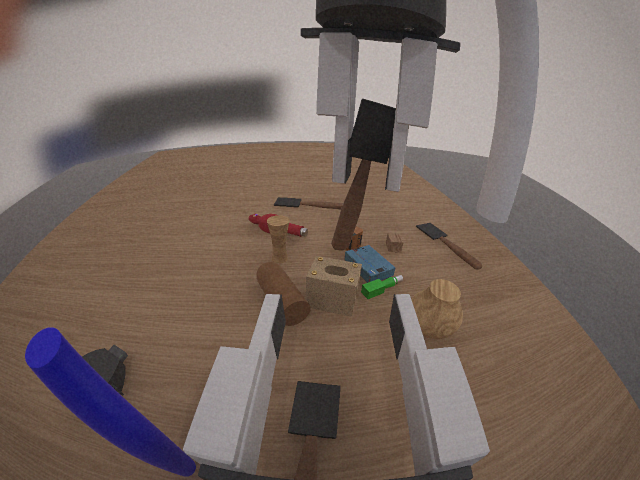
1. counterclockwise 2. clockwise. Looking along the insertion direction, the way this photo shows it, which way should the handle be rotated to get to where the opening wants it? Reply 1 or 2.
2
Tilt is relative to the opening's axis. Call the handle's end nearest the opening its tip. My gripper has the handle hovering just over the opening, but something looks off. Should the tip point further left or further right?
Further right.
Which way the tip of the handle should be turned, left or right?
It should be turned to the right.
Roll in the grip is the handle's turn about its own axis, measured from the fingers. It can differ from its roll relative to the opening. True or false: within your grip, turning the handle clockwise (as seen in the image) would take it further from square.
False
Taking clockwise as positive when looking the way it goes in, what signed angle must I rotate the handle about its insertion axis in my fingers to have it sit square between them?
26°
